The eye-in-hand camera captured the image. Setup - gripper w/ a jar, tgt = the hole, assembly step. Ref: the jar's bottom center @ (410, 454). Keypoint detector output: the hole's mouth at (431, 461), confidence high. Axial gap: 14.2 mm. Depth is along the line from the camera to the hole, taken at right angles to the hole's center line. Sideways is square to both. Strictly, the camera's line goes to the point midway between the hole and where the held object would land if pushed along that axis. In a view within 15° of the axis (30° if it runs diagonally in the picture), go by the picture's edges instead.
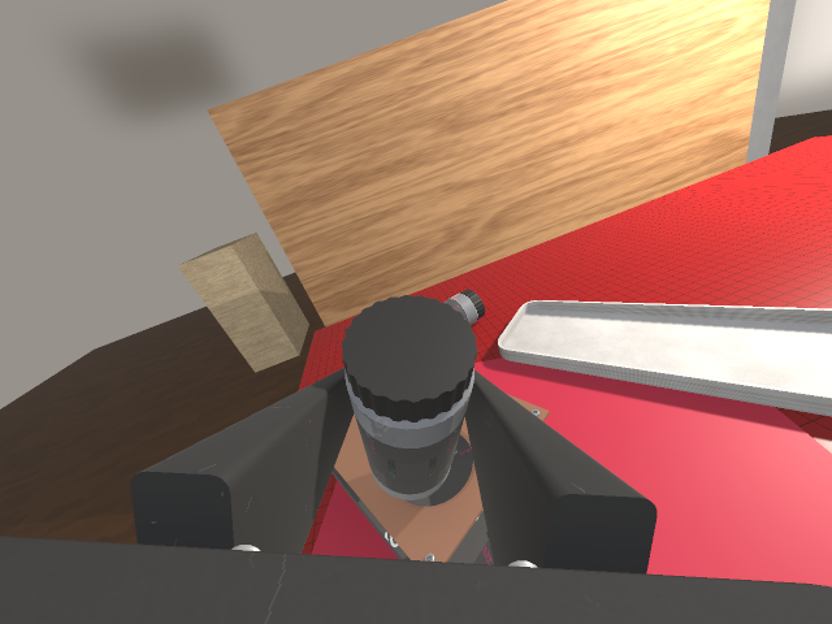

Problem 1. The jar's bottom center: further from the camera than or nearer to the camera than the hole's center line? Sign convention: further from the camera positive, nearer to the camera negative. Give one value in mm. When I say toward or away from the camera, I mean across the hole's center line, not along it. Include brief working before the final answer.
Bottom at (410, 454), hole at (431, 461)
Gap along the axis ≈ 14.2 mm
Pushed straight in, it lands at (418, 470)
Its miss has a component of 1.0 px nearer to the camera
Scale that way ≈ 1.54 px/mm
Offset = 1.0 / 1.54 = 0.6 mm
=> -0.6

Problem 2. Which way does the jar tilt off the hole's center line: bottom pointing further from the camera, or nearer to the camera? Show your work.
If it were straight, the jar would be seen about 42° from end-on
It's seen about 19° from end-on
Its upper end leans 42 - 19 = 23° nearer to the camera, so its bottom points further from the camera
=> Further

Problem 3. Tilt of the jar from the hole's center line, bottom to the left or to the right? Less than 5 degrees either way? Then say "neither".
Left

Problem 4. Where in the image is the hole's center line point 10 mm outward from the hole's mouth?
(425, 450)

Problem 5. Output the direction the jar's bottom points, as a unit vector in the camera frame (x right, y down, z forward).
[-0.01, 0.71, 0.71]

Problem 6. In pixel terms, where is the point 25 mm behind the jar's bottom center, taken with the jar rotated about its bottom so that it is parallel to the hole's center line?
(394, 422)

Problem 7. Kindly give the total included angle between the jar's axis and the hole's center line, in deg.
26
